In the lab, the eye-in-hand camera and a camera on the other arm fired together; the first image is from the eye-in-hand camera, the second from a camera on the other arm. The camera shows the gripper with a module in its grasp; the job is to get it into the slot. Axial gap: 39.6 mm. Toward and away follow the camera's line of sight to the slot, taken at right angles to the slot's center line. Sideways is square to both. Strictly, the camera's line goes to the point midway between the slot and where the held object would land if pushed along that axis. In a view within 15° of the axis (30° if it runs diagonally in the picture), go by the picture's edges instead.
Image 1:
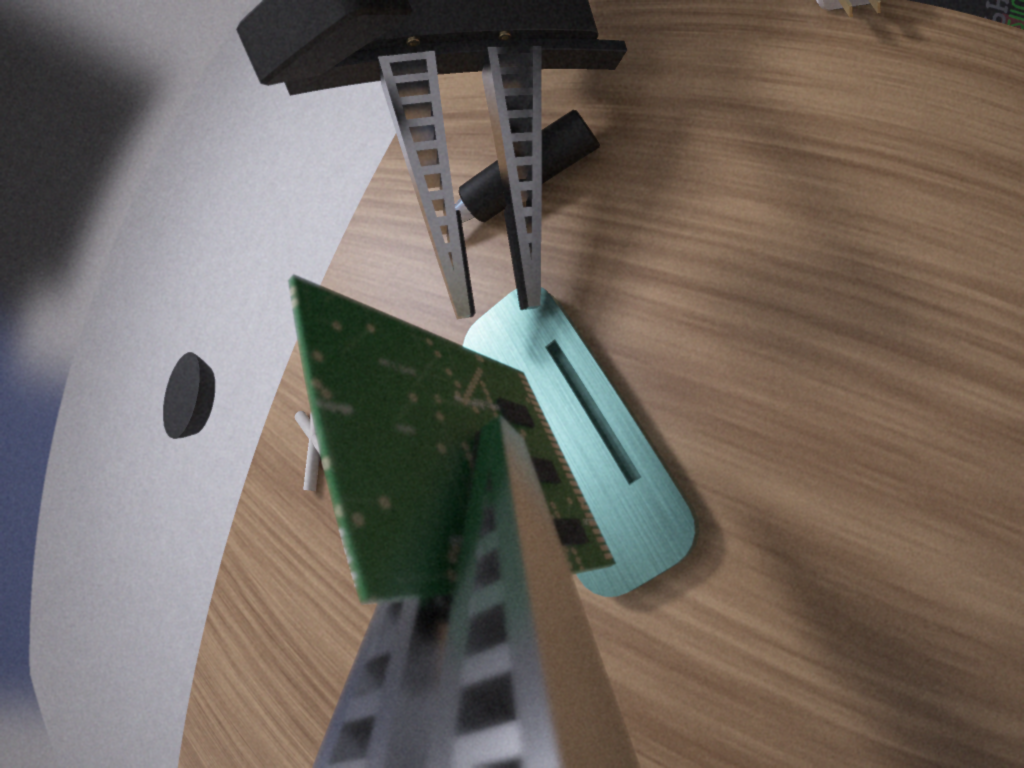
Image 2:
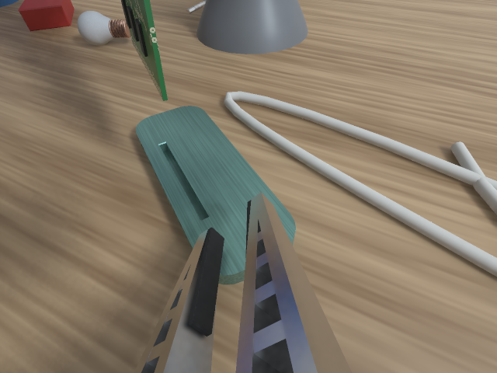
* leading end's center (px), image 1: (564, 463)
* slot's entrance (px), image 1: (590, 407)
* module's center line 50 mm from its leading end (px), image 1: (407, 431)
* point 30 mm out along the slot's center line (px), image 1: (548, 385)
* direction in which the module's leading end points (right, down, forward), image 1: [0.57, 0.22, 0.80]
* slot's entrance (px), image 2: (180, 176)
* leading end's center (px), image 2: (148, 68)
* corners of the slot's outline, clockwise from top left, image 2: (159, 144), (165, 142), (208, 216), (200, 219)
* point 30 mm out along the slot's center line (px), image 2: (164, 120)
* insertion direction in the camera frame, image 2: [0.02, 0.67, 0.74]
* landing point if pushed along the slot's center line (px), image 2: (171, 145)
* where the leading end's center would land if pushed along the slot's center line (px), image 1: (619, 476)
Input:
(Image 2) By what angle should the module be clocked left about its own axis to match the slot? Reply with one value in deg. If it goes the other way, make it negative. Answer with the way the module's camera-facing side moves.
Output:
-3
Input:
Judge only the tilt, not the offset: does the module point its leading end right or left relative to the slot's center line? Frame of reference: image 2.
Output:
left
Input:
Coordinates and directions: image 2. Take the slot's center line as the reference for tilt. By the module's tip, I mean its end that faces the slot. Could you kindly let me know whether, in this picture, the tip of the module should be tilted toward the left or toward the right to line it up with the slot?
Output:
The tip should be tilted toward the right.
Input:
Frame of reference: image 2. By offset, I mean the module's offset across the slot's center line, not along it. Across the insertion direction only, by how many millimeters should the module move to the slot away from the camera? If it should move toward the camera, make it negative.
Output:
-23.7 mm
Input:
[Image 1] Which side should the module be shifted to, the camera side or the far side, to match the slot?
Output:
The far side, 17.4 mm.
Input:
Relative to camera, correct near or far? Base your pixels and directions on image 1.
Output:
Far
